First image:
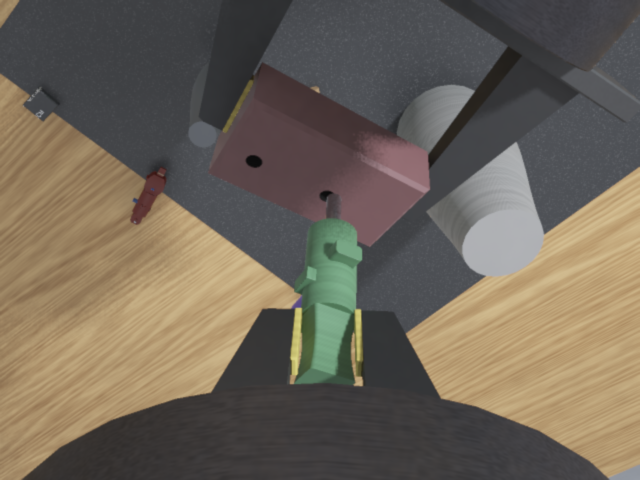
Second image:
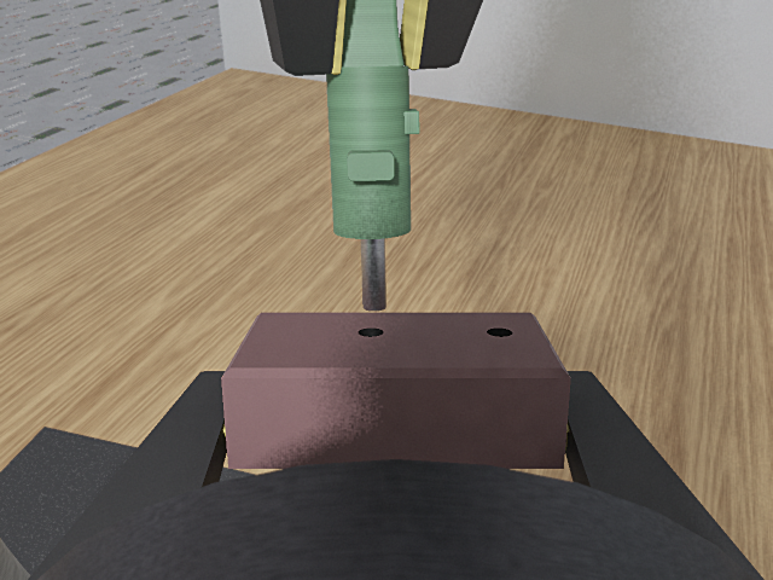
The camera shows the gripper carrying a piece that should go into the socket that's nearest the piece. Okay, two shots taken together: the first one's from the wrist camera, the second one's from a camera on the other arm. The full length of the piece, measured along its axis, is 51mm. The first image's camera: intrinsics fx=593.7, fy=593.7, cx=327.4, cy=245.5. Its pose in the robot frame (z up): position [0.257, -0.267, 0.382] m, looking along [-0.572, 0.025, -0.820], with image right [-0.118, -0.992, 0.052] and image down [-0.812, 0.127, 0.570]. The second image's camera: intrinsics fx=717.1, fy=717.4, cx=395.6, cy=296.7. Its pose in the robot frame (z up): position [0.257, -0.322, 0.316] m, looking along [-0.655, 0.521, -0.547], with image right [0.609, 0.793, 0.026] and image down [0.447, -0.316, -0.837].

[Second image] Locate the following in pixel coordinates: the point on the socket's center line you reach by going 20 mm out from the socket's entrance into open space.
(369, 213)

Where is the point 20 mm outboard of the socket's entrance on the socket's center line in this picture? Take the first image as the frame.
(321, 254)

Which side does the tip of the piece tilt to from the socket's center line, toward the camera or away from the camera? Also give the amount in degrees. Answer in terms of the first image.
0 deg

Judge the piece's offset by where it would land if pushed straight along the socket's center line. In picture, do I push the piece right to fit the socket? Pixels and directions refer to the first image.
No

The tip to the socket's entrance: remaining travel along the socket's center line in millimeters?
6 mm

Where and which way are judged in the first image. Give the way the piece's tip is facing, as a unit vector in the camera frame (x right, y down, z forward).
[0.04, -0.76, 0.65]

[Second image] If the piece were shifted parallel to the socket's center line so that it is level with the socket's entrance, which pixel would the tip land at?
(375, 344)

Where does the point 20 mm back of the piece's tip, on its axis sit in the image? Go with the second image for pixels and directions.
(370, 179)

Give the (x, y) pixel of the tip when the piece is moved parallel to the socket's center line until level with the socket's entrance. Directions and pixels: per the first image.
(335, 181)

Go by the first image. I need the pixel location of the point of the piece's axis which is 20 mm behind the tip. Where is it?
(331, 260)

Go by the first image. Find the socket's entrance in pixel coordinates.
(327, 196)

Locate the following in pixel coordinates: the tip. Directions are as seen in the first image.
(334, 198)

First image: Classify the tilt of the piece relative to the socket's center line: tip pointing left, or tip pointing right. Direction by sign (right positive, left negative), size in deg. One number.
-1

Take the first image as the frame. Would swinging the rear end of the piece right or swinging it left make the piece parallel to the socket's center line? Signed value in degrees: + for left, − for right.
+1

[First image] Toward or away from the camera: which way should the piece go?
Away from the camera

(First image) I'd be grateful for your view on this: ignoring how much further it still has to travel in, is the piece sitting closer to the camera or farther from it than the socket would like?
closer

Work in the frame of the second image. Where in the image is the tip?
(374, 307)

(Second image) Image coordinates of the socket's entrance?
(370, 332)
